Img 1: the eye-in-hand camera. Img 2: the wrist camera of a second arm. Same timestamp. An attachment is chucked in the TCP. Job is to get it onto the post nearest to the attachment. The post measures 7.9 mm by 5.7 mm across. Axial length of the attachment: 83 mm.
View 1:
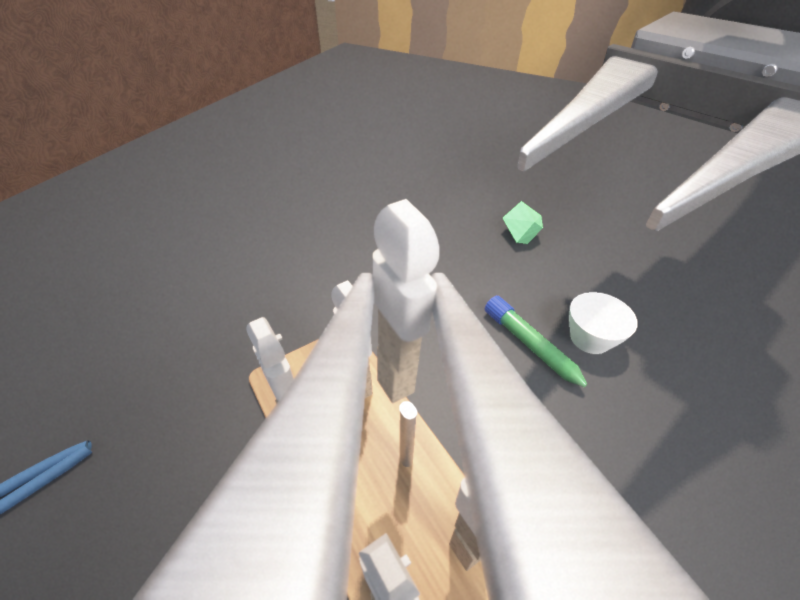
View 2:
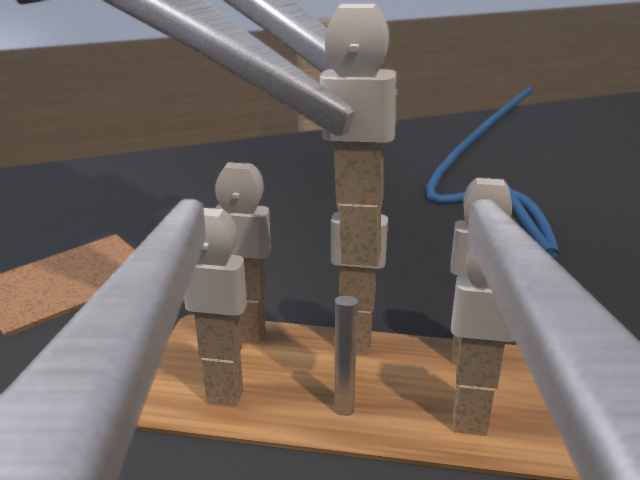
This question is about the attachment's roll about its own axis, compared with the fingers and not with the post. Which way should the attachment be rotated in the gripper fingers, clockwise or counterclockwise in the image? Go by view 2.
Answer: Clockwise
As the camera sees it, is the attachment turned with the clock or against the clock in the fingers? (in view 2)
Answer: against
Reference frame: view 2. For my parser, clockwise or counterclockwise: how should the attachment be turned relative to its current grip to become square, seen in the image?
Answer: clockwise
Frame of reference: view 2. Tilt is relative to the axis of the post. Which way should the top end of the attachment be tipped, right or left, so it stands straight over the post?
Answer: It should be tipped right.
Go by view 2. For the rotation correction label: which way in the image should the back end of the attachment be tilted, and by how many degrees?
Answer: Right, 2°
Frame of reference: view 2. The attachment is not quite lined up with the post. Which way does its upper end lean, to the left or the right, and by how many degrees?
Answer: To the left, 2°
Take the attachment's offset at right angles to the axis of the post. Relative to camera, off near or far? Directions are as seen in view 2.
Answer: Far
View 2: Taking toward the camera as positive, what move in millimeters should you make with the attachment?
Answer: 3.0 mm
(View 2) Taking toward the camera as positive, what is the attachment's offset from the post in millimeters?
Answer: -3.0 mm
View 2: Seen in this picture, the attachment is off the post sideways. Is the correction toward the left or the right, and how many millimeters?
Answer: Toward the left, 4.7 mm
